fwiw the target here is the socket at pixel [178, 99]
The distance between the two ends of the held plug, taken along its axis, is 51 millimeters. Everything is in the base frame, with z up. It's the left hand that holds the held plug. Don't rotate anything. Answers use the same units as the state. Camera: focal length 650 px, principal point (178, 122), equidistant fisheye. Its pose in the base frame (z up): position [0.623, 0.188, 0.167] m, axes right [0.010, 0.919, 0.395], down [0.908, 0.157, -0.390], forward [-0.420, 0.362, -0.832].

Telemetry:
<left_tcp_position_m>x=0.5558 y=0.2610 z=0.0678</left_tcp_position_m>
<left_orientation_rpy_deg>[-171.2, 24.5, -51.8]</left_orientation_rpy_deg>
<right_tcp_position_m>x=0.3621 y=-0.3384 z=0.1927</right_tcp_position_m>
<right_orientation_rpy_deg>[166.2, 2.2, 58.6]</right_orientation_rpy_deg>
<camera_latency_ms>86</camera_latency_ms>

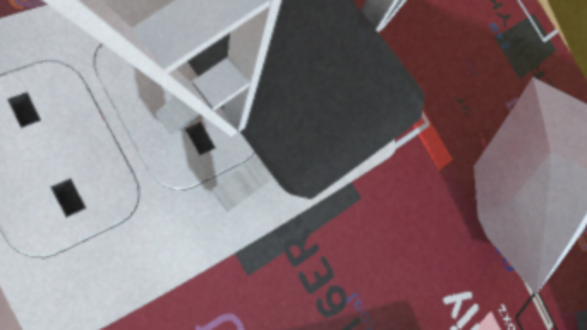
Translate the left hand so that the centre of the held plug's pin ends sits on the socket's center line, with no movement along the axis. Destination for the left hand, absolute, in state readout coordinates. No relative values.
x=0.5390 y=0.2586 z=0.0678
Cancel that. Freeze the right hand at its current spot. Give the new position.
x=0.3621 y=-0.3384 z=0.1927
